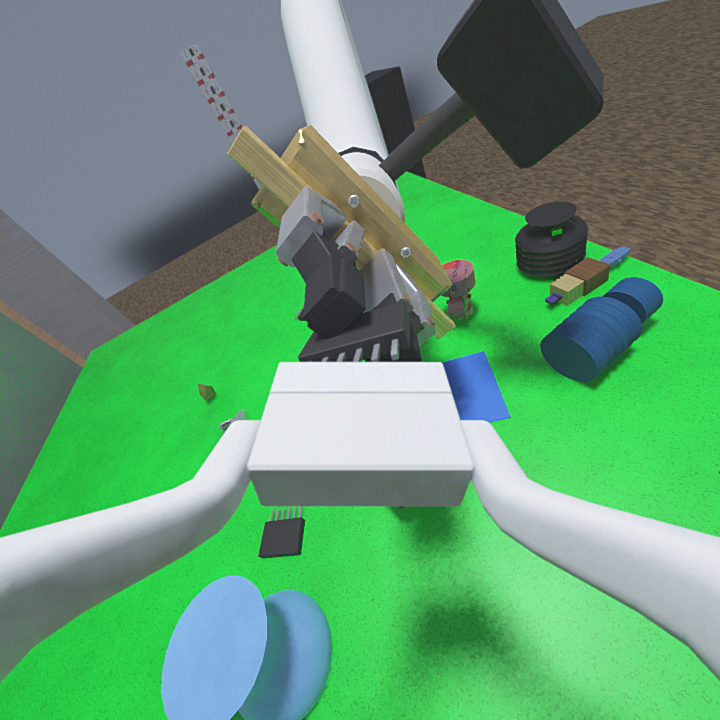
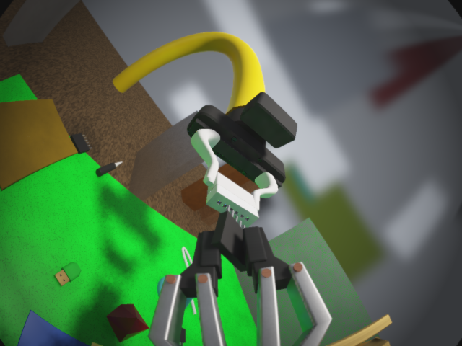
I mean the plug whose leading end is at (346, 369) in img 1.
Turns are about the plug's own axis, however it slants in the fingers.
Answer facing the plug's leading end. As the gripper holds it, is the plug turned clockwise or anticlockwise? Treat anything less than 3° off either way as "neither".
Clockwise
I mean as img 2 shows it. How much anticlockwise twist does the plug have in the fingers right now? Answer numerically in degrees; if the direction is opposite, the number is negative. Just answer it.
28
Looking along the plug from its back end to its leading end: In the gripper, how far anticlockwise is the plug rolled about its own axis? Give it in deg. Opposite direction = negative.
28
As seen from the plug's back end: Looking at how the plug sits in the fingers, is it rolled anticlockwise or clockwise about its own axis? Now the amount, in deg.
Anticlockwise, 28°
